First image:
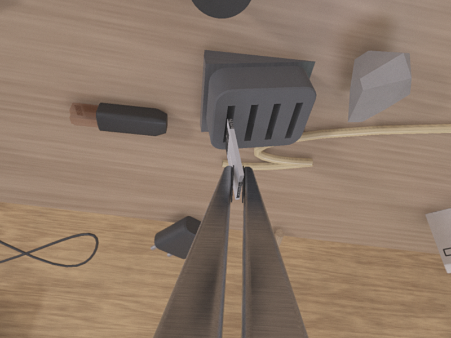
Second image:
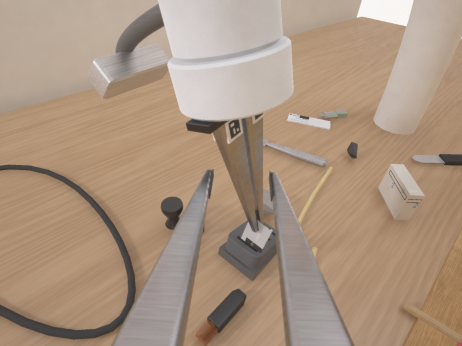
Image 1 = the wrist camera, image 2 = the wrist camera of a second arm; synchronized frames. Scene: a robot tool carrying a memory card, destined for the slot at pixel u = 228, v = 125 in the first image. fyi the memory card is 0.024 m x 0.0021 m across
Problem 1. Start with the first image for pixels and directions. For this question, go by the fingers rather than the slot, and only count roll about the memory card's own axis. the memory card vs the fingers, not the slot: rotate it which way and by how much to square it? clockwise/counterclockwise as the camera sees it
counterclockwise, 3.4°
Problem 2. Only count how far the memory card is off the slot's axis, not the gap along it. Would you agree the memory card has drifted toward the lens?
No
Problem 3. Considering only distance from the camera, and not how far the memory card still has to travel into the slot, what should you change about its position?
Move it closer to the camera
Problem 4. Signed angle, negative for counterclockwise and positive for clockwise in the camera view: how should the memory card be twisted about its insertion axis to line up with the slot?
4.2°
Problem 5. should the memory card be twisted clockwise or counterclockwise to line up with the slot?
clockwise
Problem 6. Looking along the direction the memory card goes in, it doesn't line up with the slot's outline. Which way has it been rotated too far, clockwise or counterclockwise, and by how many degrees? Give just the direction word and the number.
counterclockwise 4.2
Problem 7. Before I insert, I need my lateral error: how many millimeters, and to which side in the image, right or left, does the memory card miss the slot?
1.3 mm, left
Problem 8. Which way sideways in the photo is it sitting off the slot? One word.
left
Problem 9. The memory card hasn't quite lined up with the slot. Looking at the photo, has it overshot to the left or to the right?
It has overshot to the left.
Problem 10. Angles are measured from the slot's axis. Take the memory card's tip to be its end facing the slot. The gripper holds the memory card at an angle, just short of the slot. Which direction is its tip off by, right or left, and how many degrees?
Right, 2.1 degrees
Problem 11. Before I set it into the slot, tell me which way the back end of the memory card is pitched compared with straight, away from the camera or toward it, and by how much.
Away from the camera by 6.5°
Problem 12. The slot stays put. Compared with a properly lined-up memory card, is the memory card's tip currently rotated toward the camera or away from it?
The tip is rotated 6.5° toward the camera.
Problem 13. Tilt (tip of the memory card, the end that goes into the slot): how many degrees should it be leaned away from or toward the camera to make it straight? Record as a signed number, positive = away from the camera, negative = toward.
6.5°
